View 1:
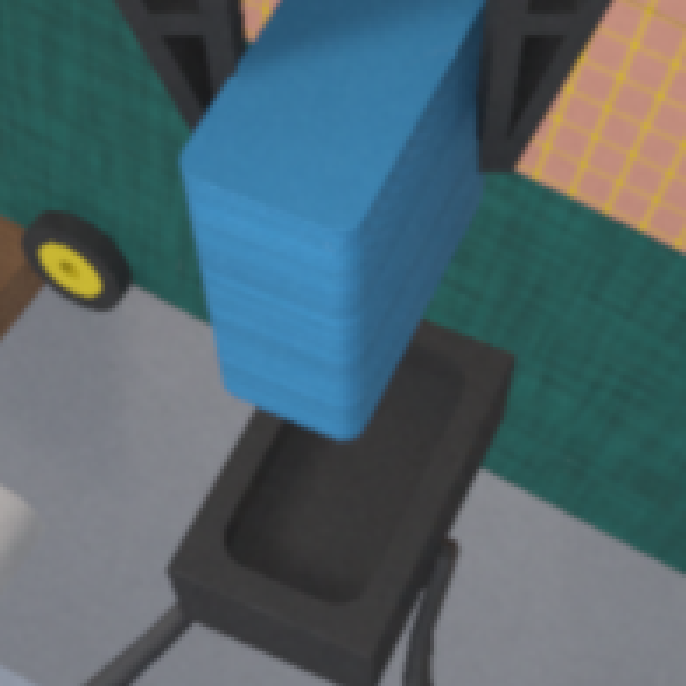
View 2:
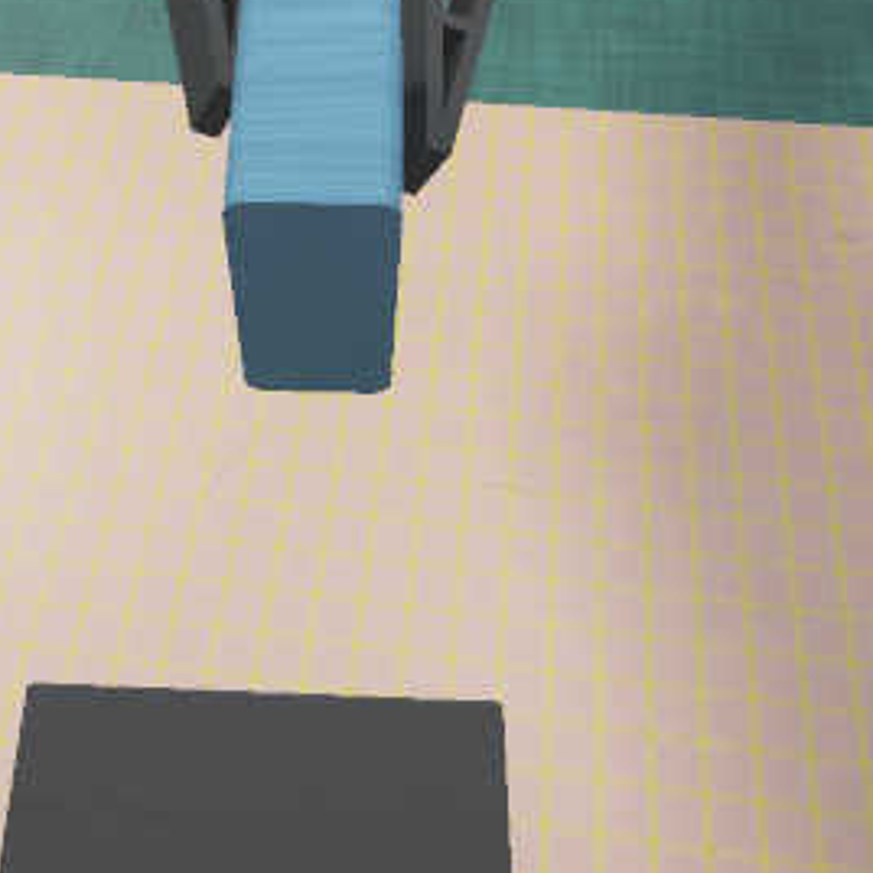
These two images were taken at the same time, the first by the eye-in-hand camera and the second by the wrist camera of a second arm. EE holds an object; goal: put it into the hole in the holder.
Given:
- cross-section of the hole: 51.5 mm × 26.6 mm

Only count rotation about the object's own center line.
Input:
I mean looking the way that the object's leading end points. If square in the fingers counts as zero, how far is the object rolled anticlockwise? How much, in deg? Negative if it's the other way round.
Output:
-25
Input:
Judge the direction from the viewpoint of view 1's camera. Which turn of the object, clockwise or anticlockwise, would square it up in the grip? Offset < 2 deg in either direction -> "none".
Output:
anticlockwise
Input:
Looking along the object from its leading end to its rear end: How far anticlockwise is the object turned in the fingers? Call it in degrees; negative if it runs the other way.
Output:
25
